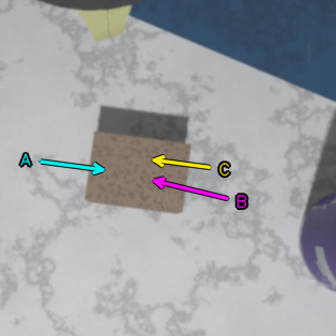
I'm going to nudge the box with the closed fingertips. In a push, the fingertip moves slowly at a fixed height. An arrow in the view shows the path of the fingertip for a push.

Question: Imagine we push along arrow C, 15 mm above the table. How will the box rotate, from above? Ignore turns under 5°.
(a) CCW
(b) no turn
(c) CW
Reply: a
